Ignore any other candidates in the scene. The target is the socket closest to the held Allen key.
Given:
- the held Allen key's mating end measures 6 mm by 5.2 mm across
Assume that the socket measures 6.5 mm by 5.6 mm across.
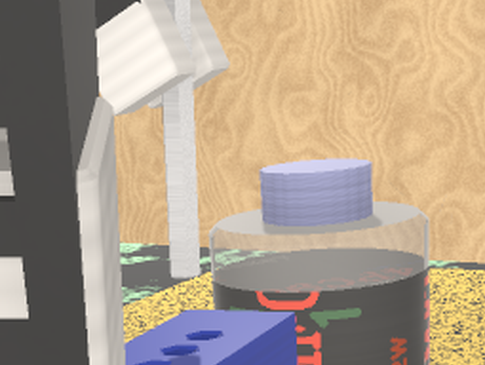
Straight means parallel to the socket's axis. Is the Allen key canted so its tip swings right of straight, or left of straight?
Left

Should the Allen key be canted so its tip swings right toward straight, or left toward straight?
Right

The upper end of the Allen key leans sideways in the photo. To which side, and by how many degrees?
Right, 2.4°

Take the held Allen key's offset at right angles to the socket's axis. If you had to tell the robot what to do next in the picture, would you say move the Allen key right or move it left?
I'd say move it right.
